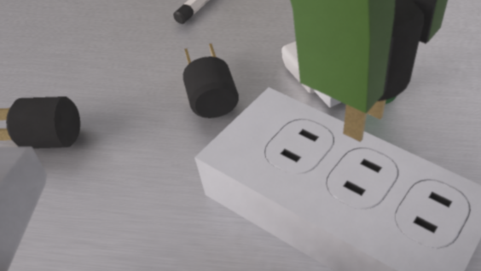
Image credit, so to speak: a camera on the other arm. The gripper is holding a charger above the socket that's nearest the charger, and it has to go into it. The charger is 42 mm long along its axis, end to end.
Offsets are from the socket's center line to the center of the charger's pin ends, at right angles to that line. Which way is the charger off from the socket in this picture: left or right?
left

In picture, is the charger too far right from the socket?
No

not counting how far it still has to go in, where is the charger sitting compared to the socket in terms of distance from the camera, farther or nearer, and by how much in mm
nearer, 5.9 mm

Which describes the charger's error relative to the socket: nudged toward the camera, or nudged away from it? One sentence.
It's nudged toward the camera.
